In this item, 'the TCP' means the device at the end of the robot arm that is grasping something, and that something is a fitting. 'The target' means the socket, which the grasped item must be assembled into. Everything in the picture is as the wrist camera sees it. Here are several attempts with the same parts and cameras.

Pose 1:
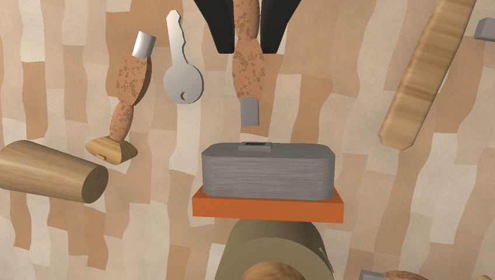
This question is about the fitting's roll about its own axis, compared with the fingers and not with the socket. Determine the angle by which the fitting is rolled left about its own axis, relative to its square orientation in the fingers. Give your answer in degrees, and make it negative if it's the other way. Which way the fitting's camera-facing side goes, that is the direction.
0
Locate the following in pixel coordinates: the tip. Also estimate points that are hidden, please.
(250, 125)
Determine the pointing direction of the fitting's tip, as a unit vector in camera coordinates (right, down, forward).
[0.03, 0.99, 0.16]
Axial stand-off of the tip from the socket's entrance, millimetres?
7.3 mm

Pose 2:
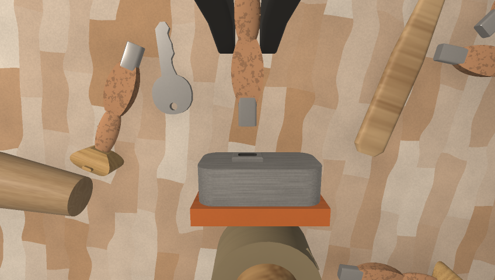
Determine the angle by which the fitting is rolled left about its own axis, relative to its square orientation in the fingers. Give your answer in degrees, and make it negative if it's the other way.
0
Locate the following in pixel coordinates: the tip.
(247, 125)
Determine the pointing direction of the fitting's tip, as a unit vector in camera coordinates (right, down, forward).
[0.00, 0.98, 0.19]
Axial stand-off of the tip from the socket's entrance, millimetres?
13.2 mm

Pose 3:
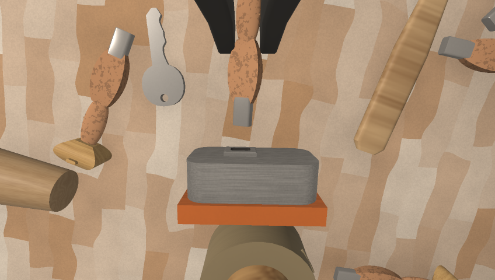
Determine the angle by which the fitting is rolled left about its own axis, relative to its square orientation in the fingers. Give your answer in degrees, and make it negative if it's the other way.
21
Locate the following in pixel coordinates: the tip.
(242, 125)
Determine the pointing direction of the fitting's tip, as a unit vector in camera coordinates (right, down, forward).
[-0.06, 0.98, 0.19]
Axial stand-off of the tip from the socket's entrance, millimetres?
9.4 mm

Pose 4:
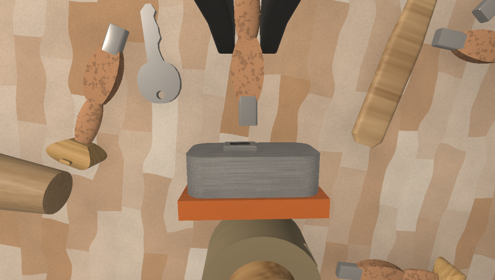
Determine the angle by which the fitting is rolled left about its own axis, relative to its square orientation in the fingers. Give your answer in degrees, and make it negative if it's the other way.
0
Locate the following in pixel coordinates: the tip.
(248, 125)
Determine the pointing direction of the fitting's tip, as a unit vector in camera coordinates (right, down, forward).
[0.01, 0.99, 0.12]
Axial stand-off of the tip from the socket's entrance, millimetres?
7.2 mm

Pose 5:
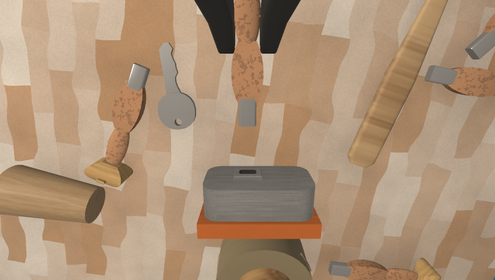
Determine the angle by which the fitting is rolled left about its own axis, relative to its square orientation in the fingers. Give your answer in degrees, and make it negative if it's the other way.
0
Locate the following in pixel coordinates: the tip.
(247, 125)
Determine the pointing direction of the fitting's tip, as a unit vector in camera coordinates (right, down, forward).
[0.00, 0.96, 0.28]
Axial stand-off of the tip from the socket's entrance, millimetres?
24.3 mm

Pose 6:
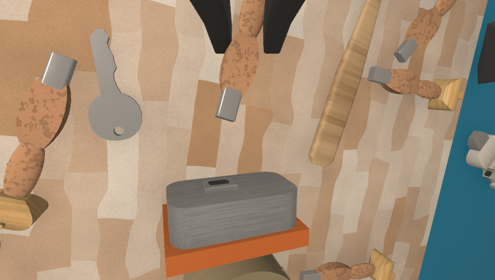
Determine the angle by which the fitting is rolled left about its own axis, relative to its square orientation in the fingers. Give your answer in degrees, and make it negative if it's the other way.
-20
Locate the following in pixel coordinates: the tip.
(224, 119)
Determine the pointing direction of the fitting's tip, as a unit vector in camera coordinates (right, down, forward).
[-0.25, 0.96, -0.09]
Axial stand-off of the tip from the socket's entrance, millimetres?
26.3 mm

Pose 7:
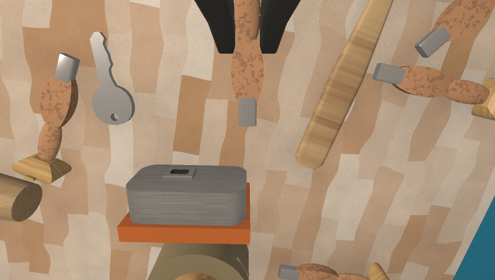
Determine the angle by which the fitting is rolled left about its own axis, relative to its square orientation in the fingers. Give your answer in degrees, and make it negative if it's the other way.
0
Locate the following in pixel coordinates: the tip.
(247, 125)
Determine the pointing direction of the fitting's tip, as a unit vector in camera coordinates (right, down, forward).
[0.00, 0.98, 0.19]
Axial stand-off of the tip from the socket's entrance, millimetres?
22.6 mm

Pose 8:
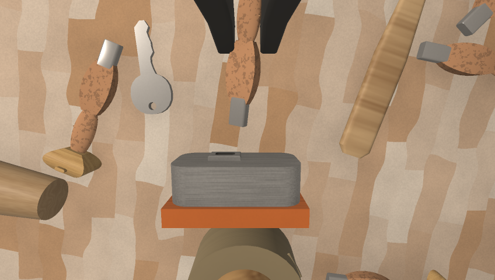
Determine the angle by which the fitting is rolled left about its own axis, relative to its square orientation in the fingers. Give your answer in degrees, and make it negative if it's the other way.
27
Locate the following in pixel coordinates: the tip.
(237, 125)
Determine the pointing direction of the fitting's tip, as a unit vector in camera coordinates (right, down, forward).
[-0.11, 0.96, 0.25]
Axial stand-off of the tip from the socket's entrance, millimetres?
11.9 mm
